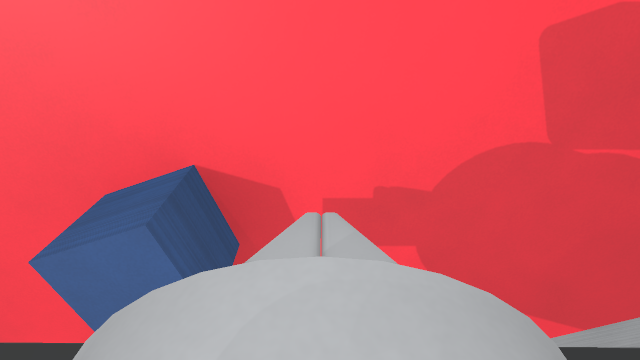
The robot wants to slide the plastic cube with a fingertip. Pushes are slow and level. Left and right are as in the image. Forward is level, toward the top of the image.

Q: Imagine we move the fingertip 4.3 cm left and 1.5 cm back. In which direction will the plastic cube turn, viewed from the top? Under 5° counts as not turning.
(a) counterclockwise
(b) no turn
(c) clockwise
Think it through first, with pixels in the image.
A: The push goes from (321, 220) to (172, 263).
In the image, it goes mostly left.
The center of mass is at (153, 251). Projected to the push's height, it's at (139, 272).
The push's line passes through the center of mass.
Pushing left, through the center of mass, slides it with almost no turn.
Answer: b

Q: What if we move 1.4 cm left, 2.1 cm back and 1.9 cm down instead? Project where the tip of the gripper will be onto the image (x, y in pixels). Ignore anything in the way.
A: (281, 240)

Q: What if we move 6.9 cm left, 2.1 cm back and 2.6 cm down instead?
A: (131, 226)
